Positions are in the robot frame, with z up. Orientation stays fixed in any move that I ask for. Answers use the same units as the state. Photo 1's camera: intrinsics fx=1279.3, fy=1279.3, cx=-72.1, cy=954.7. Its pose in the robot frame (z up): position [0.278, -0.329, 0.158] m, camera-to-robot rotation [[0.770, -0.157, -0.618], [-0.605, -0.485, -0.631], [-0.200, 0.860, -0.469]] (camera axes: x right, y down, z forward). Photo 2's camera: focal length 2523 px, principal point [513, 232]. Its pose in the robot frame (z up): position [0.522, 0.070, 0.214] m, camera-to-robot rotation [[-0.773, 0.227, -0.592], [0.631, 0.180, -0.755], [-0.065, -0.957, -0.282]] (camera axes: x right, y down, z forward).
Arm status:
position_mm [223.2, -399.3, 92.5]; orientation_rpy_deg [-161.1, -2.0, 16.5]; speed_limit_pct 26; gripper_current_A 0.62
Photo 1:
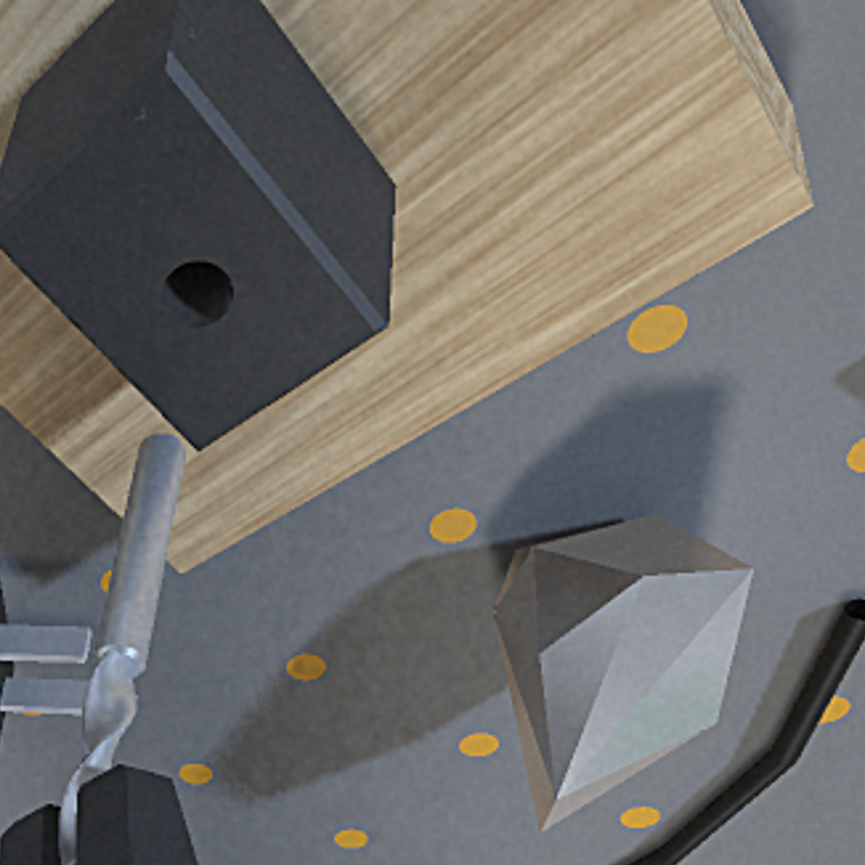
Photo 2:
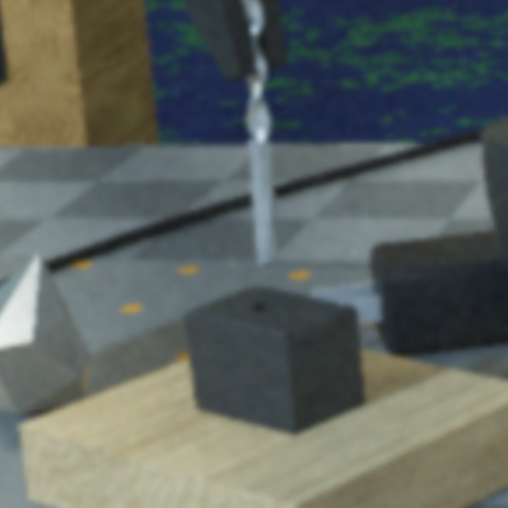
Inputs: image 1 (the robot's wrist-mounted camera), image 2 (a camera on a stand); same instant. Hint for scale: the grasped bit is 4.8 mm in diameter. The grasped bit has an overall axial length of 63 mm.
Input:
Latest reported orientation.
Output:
[-161.1, -2.0, 16.5]
